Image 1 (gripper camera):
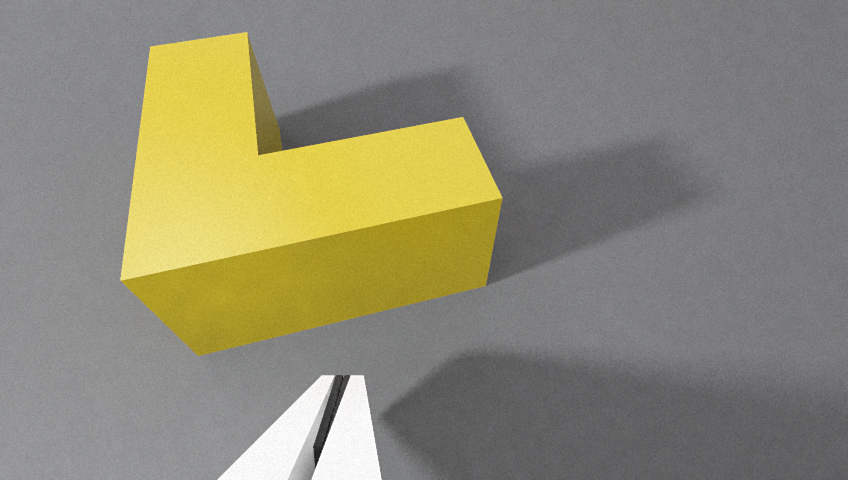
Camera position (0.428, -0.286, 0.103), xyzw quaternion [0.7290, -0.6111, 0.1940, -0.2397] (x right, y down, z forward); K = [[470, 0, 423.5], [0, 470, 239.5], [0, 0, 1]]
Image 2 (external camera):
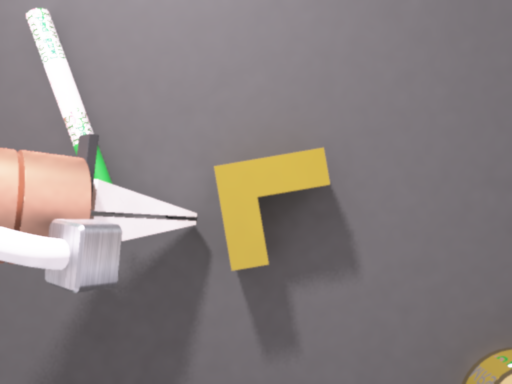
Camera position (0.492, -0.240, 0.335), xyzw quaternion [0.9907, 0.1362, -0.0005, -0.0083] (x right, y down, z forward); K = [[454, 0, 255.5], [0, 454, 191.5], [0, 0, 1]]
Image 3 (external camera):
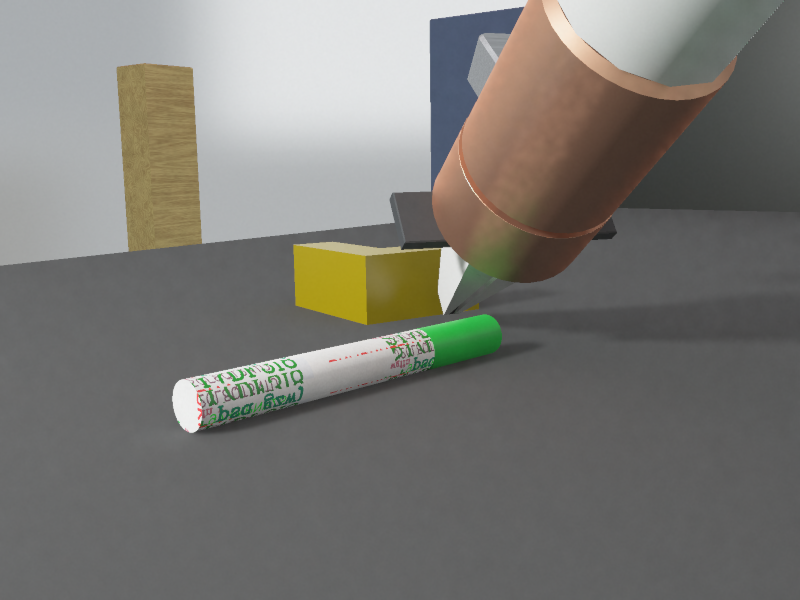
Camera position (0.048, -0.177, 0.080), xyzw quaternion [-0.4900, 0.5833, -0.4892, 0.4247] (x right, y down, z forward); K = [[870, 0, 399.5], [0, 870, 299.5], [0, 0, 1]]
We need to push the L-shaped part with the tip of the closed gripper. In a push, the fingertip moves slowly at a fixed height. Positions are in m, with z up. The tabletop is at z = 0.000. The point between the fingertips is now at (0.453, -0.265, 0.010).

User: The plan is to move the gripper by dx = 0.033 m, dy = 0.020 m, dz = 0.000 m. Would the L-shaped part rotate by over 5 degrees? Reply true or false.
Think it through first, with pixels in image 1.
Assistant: The push goes from (345, 400) to (303, 251).
In image 1, it goes mostly up.
The center of mass is at (281, 197). Projected to the push's height, it's at (288, 215).
The push's line passes through the center of mass.
Pushing up, through the center of mass, slides it with almost no turn.
Answer: false

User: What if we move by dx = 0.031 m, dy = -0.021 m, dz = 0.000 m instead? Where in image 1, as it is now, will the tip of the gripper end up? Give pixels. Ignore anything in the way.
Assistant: (468, 283)
